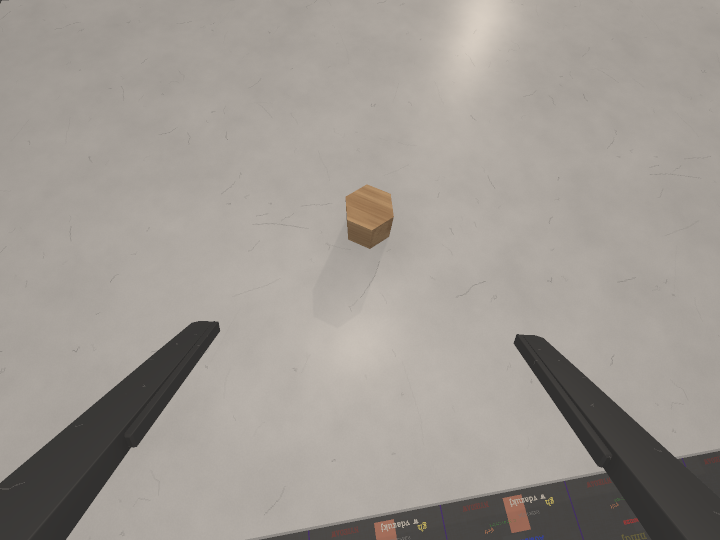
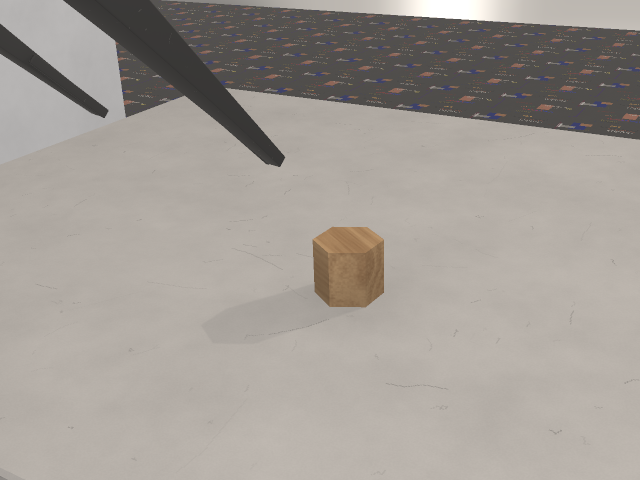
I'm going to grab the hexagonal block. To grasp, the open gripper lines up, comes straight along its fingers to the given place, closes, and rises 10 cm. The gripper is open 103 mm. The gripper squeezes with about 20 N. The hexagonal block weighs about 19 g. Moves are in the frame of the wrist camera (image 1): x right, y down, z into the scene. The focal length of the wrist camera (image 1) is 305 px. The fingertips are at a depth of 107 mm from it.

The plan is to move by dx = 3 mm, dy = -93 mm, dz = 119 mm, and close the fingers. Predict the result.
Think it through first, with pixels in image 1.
Open fingertips: (298, 169) and (437, 175)
Their height above the table: 38 mm
Way in: clear.
Between the pads: nothing. They close 7 mm to the side of it.
Answer: The fingers miss it, and close on air.
